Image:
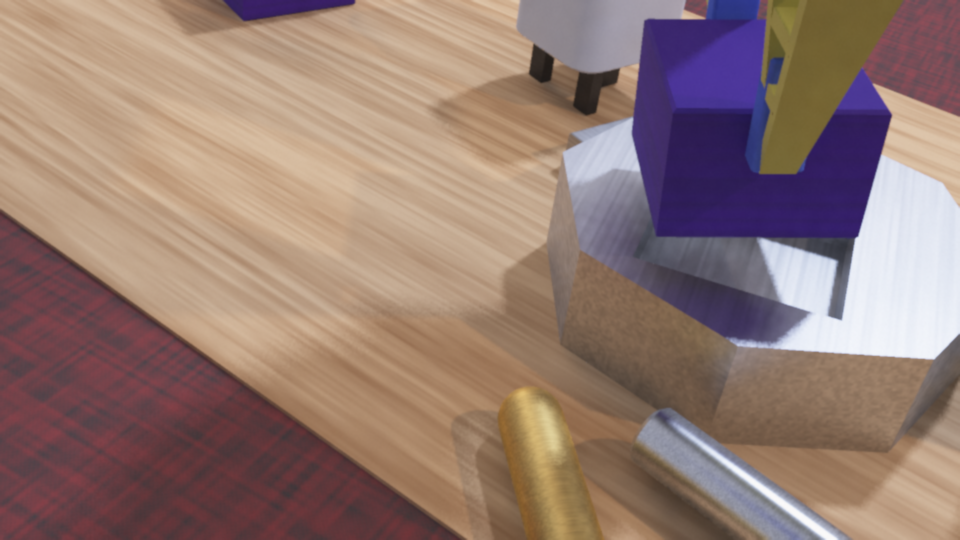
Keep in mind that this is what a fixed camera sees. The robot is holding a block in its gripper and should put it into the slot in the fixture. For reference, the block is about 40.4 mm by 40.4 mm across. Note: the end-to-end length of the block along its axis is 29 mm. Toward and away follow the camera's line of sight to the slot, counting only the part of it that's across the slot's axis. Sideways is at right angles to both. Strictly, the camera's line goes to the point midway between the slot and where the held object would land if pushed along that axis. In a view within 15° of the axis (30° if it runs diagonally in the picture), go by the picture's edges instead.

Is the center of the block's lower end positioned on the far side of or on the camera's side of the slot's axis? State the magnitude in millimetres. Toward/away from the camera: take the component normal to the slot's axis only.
3.7 mm to the far side
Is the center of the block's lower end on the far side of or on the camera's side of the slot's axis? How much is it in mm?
3.7 mm to the far side
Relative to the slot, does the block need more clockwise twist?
Yes.
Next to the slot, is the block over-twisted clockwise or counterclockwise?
counterclockwise
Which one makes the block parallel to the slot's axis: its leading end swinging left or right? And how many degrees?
5 deg left
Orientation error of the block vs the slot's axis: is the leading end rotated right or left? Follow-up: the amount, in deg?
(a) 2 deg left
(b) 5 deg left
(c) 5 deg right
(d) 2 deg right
c
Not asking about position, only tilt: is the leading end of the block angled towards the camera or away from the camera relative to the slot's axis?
Away
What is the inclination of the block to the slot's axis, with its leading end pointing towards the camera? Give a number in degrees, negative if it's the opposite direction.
-2
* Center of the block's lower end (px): (736, 184)
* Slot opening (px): (752, 234)
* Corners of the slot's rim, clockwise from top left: (676, 161), (859, 213), (842, 321), (632, 256)
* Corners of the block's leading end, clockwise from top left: (634, 137), (804, 139), (853, 238), (658, 237)
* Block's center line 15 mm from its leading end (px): (748, 123)
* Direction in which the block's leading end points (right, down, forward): [-0.01, 0.80, 0.60]
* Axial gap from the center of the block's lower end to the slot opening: 8.5 mm
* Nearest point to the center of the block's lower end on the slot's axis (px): (762, 201)
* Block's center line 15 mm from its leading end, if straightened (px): (755, 123)
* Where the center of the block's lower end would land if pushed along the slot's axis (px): (726, 217)
